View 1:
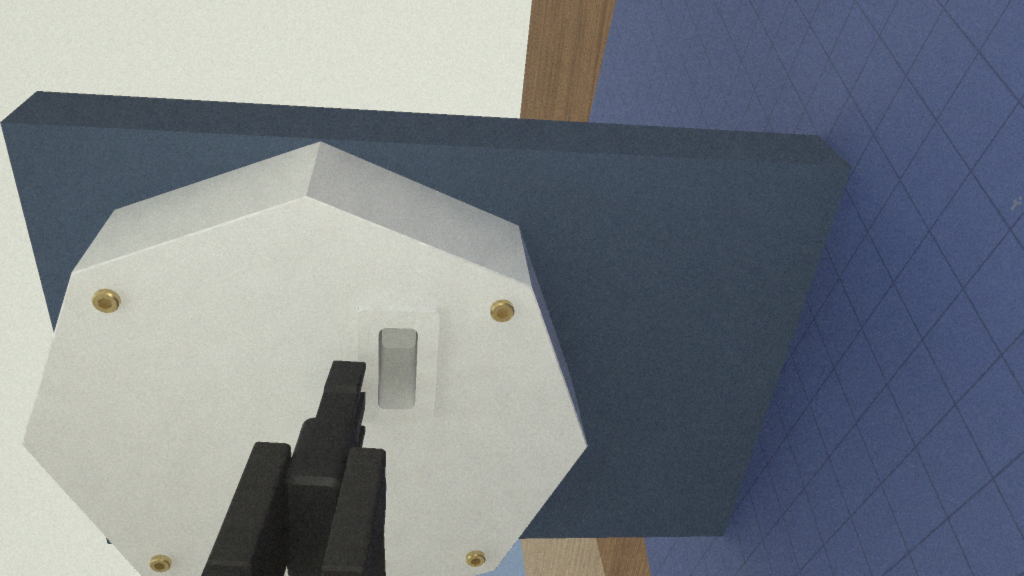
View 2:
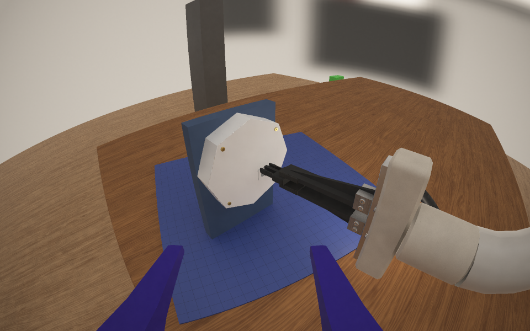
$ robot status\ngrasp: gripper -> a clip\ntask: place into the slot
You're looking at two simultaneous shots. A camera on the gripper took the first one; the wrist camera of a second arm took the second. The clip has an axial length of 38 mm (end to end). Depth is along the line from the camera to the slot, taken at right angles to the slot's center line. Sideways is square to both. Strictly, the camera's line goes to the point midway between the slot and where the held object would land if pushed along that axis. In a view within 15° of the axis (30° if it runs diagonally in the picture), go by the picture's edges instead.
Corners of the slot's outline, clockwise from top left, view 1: (378, 327), (418, 328), (414, 409), (378, 409)
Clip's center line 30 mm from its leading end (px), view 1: (322, 500)
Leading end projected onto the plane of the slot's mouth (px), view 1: (350, 391)

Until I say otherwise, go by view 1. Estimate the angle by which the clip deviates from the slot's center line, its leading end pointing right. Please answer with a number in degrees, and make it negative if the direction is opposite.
+4.8

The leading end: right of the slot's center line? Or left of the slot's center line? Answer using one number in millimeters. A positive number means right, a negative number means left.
-9

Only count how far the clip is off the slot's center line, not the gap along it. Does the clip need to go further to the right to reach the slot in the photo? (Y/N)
Y
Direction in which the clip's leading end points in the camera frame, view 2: [-0.70, -0.32, 0.64]
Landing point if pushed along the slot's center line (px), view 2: (264, 166)
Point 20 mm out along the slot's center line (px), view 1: (395, 437)
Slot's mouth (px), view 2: (267, 171)
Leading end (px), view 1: (349, 397)
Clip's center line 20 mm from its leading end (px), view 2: (277, 173)

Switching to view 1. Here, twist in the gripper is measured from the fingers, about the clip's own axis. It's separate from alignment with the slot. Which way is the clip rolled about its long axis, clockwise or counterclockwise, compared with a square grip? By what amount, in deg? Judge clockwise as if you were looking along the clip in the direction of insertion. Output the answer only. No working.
0.0 degrees
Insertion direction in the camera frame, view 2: [-0.65, -0.41, 0.64]
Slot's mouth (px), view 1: (397, 370)
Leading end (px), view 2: (265, 167)
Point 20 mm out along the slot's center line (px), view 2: (278, 178)

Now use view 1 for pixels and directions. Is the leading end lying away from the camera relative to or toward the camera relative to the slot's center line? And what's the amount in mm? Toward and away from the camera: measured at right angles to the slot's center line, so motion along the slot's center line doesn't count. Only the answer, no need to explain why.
Away, 6 mm

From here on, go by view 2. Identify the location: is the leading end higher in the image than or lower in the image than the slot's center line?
Higher
